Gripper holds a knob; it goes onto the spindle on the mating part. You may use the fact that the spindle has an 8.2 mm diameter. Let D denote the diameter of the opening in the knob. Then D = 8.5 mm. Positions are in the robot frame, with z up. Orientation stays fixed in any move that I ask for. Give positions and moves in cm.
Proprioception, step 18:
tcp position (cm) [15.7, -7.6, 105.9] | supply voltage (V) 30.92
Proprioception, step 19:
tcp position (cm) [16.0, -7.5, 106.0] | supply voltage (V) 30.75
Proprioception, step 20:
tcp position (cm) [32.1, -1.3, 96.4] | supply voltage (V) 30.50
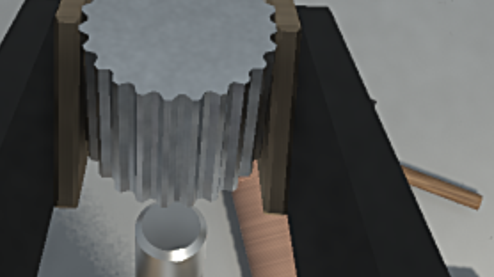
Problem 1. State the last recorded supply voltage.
30.50 V

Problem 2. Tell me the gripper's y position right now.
-1.3

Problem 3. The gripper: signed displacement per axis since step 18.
[16.4, 6.3, -9.5]

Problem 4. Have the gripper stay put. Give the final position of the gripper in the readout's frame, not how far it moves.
[32.1, -1.3, 96.4]
